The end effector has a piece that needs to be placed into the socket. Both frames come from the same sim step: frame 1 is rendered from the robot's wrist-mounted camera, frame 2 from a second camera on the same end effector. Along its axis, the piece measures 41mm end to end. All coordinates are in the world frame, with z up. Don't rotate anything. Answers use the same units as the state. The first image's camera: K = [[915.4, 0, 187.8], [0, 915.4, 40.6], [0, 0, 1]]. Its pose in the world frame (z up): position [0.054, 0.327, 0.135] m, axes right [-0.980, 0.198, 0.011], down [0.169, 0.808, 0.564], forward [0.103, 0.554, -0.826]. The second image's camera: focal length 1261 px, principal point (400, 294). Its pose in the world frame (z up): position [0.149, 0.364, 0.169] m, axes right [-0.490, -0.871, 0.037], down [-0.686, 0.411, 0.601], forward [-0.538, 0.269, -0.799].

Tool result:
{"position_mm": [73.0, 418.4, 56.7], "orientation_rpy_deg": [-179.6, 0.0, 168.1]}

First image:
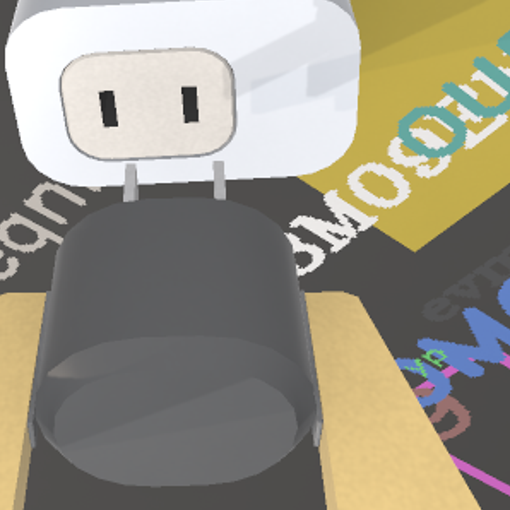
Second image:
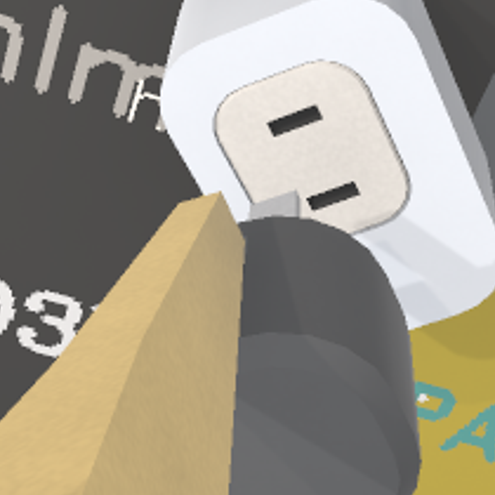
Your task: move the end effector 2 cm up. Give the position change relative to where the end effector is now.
[0.0, 0.0, 20.0]
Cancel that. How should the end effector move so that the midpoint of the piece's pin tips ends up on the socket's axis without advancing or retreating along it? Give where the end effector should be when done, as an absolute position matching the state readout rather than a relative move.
[76.2, 413.7, 56.7]
